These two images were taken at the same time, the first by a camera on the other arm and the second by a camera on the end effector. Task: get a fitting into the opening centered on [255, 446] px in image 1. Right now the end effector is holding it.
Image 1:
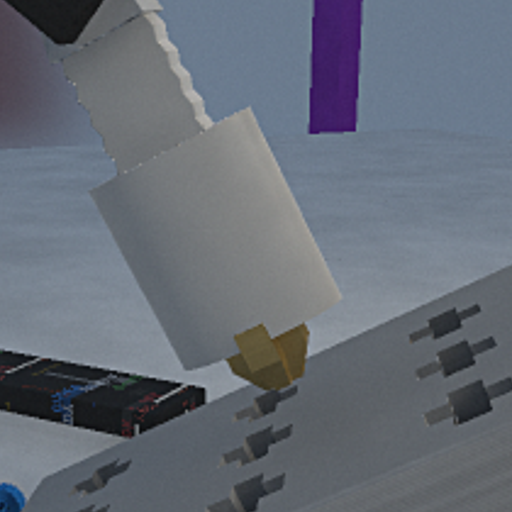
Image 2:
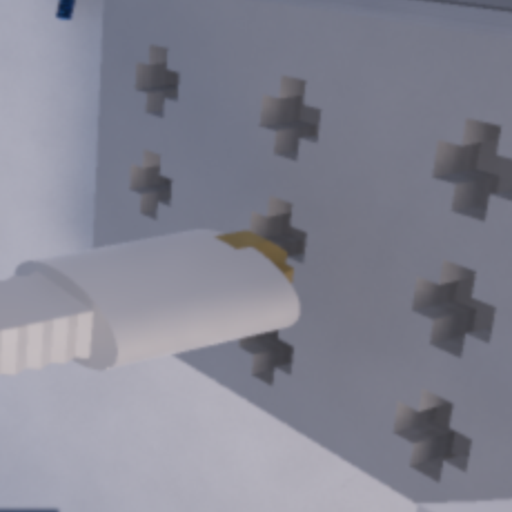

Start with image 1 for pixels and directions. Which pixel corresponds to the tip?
(286,381)
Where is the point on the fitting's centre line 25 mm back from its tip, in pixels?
(217,248)
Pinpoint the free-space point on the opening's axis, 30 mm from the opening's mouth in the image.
(174,294)
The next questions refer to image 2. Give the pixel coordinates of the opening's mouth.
(276,236)
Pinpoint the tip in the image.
(279,267)
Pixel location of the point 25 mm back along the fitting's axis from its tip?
(156,293)
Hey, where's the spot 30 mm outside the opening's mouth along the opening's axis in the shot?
(136,264)
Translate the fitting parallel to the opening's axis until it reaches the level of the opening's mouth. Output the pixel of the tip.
(318,259)
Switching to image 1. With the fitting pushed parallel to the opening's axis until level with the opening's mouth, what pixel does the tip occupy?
(308,424)
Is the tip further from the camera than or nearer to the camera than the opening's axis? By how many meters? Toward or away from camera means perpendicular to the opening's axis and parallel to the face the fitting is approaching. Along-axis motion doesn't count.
0.003 m nearer
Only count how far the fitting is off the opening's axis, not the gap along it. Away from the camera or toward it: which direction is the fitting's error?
Toward the camera.
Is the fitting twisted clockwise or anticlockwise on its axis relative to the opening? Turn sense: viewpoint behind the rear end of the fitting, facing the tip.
Clockwise
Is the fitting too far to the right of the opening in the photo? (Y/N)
Y
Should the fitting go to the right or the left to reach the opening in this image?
The left
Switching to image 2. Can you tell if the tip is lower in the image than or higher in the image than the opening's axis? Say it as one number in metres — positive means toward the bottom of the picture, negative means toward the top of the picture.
+0.005
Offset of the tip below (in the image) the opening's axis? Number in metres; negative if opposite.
+0.005
